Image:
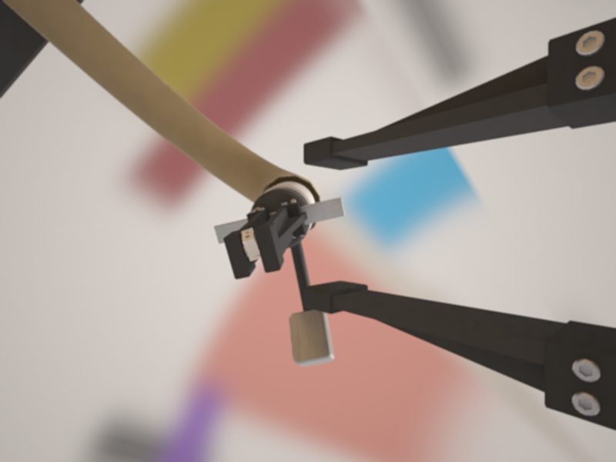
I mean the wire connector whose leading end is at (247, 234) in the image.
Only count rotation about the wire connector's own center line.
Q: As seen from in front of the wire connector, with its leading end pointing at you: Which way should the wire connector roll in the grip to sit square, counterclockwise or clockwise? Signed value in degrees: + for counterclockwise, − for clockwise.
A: -10.7
